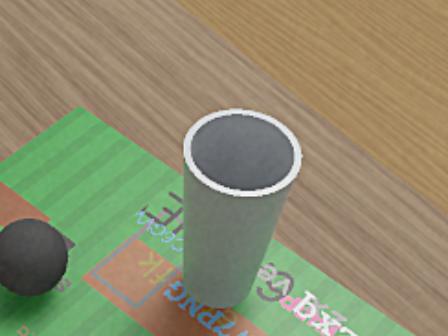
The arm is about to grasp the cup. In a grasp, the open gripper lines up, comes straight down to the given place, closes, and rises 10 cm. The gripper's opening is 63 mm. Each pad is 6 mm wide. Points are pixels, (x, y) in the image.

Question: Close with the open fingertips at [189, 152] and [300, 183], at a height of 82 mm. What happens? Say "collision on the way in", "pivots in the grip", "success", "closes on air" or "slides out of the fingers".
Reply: success
